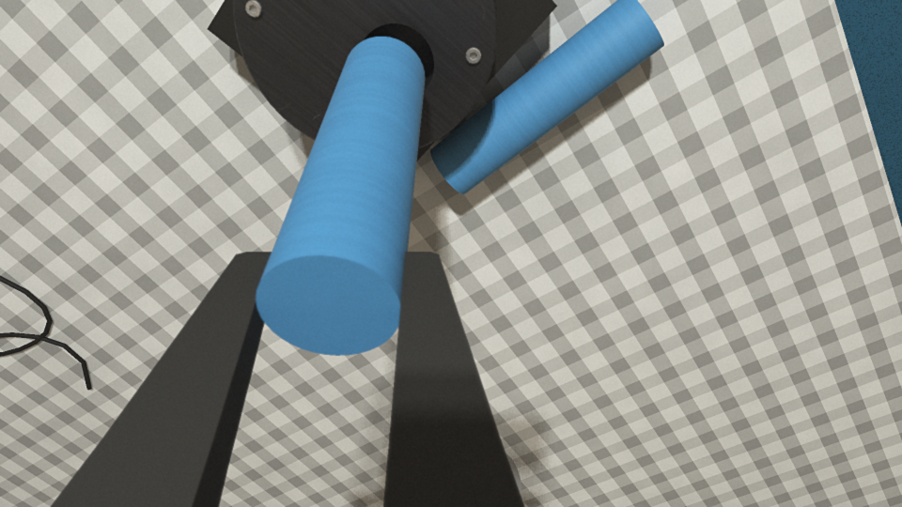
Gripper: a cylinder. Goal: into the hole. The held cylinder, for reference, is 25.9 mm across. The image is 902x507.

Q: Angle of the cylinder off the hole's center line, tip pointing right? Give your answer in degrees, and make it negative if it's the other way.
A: -1

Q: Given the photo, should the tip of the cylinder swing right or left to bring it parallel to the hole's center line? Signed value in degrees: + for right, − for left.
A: 1

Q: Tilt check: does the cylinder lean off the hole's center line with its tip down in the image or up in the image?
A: Up

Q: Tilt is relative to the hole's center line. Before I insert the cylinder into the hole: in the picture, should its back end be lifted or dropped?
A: Lifted

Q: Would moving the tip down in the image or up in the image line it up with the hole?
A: Up

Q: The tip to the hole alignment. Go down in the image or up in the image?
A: Up
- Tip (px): (384, 77)
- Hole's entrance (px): (396, 64)
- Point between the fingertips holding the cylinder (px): (340, 259)
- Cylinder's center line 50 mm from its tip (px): (365, 157)
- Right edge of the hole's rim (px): (434, 64)
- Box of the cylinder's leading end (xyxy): [344, 36, 424, 113]
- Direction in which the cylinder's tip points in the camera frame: [0.00, -0.64, 0.76]
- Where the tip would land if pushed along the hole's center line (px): (390, 65)
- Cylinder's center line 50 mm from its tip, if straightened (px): (357, 126)
